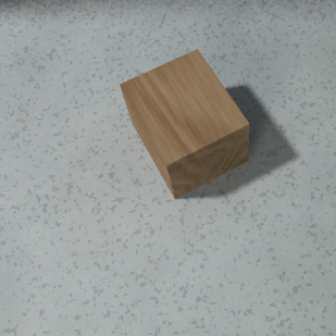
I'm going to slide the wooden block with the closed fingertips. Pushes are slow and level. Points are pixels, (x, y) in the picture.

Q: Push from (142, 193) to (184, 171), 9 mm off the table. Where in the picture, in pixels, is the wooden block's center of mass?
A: (186, 124)

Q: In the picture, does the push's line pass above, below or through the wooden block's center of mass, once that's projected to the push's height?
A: Below it

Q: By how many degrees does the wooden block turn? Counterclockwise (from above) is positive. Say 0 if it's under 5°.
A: 27
